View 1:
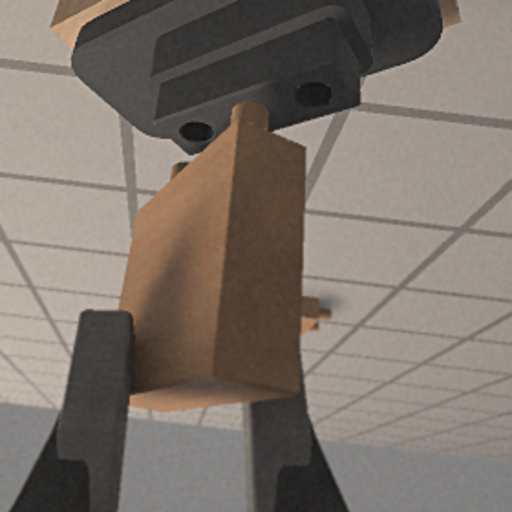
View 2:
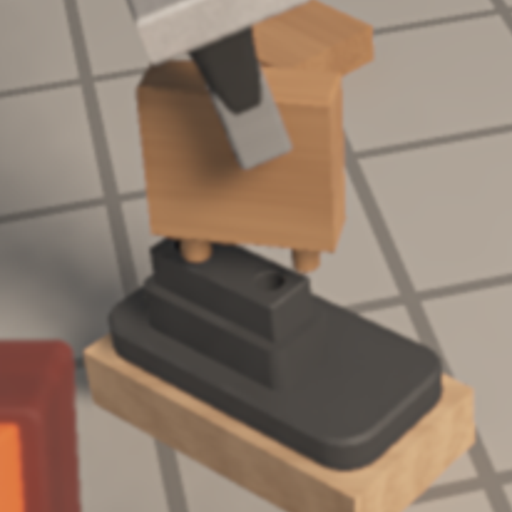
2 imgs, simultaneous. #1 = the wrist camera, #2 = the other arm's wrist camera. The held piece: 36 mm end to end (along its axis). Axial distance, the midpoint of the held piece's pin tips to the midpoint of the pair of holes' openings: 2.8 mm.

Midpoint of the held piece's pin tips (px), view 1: x=215, y=141
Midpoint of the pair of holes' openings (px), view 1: x=251, y=115
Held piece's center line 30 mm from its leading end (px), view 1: x=189, y=346
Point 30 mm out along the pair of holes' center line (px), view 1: x=238, y=318
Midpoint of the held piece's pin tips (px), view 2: x=251, y=260
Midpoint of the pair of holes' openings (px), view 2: x=228, y=261
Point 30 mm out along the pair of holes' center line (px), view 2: x=210, y=114
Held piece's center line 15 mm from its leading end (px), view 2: x=246, y=188
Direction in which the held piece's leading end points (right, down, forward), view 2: [0.01, 0.83, 0.56]
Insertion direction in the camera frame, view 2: [0.05, 0.83, 0.55]
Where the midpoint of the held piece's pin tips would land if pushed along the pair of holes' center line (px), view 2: x=252, y=273
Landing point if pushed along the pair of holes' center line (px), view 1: x=217, y=126

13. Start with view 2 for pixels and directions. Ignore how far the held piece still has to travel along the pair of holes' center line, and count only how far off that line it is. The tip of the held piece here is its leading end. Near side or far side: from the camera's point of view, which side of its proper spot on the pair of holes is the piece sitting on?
Near side

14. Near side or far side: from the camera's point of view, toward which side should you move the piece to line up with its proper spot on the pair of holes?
Far side

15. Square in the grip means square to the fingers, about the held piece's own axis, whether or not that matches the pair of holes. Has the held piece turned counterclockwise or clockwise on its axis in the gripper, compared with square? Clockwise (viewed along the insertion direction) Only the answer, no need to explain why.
Clockwise

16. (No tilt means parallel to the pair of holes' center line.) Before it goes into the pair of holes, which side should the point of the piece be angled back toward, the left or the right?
It should be angled back toward the right.

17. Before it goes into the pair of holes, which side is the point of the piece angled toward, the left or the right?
It's angled toward the left.

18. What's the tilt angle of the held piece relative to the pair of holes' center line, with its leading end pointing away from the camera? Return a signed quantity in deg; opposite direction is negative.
+1

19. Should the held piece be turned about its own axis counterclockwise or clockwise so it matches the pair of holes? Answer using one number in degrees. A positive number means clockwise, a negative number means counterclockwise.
+28

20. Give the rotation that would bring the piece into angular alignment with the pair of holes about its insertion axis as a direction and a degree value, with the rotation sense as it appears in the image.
clockwise 28 deg

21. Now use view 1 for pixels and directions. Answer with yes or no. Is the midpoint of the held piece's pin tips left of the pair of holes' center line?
Yes
